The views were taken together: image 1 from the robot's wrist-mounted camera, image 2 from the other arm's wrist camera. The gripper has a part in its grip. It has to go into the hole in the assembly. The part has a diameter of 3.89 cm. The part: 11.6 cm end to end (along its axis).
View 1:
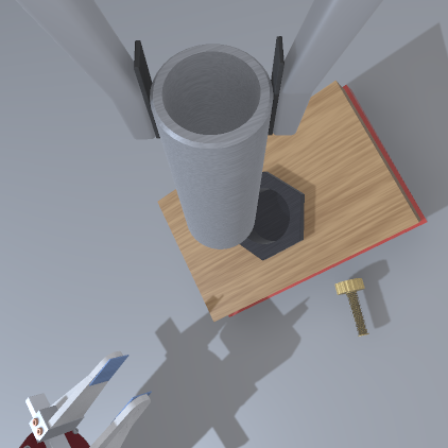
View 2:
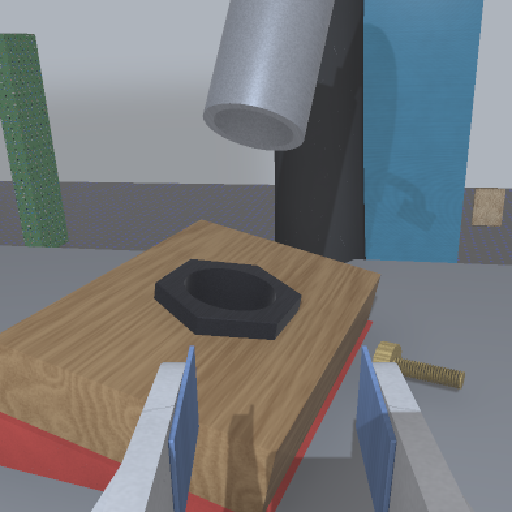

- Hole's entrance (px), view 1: (263, 216)
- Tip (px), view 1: (220, 215)
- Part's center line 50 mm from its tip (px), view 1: (217, 179)
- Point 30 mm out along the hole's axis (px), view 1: (245, 218)
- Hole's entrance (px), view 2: (230, 288)
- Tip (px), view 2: (253, 128)
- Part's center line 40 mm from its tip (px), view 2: (276, 30)
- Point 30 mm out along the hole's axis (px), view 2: (241, 221)
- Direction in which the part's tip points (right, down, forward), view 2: [-0.21, 0.97, -0.10]
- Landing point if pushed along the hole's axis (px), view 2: (228, 285)
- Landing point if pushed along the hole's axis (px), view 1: (263, 212)

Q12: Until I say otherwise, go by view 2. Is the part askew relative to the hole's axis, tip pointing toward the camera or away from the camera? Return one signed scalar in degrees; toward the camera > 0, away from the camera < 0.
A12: 33

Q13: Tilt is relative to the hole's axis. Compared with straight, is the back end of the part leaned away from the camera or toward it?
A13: Away from the camera

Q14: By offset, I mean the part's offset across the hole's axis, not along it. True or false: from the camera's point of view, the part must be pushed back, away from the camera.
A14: False

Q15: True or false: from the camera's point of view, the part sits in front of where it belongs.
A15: False

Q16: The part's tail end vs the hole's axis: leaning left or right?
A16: Right

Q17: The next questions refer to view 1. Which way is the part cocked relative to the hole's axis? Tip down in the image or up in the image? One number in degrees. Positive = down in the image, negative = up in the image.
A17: 19

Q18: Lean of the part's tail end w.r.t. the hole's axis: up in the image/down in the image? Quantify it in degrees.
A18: Up, 19 deg
